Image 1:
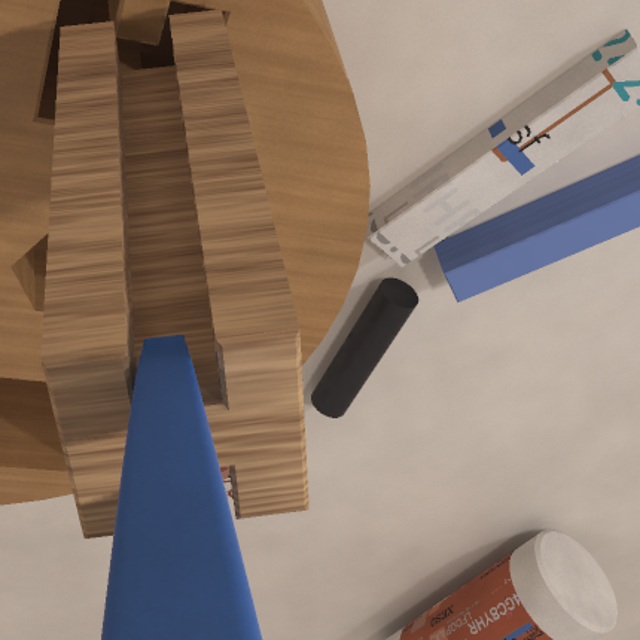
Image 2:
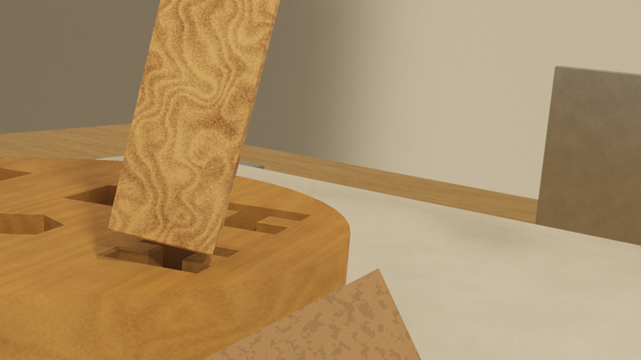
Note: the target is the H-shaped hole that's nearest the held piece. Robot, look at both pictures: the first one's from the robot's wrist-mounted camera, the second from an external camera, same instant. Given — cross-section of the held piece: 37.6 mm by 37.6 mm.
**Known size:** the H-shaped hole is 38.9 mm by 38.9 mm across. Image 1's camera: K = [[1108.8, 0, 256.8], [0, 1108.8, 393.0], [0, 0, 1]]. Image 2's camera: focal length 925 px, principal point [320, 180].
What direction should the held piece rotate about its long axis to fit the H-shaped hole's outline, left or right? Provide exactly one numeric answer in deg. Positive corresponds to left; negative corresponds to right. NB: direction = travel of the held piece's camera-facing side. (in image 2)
+20

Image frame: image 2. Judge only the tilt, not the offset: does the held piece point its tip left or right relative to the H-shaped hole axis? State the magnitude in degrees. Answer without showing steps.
10° left

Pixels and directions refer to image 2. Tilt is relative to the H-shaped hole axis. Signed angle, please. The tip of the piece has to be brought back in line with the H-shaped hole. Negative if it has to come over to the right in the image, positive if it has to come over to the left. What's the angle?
-10°

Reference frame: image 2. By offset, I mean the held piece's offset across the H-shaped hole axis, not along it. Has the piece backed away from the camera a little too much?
No

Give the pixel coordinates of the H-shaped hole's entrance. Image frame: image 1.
[129, 68]

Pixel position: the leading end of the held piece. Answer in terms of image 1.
[151, 92]

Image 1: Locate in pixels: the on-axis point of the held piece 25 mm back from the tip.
[155, 138]

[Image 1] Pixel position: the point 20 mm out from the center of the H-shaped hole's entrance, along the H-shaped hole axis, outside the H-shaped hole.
[134, 116]

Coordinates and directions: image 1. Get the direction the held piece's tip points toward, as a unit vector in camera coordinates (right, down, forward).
[-0.11, -0.63, 0.77]

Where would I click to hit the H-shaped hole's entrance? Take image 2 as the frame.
[172, 251]

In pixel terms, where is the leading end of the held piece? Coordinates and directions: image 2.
[167, 231]

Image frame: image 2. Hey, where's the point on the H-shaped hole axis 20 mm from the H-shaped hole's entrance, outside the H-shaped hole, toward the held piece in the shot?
[175, 199]

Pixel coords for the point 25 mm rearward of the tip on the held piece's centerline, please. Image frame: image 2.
[183, 167]

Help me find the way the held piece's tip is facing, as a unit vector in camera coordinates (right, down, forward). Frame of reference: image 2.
[-0.25, 0.95, 0.16]

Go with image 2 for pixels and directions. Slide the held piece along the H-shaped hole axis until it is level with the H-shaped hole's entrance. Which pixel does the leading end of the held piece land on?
[166, 254]

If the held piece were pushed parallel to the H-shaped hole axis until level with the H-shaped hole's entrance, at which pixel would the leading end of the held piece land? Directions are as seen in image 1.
[148, 72]

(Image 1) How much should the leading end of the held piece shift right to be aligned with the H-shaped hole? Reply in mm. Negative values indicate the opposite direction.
-4.7

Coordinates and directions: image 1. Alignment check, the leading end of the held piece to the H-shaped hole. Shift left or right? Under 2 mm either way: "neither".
Left
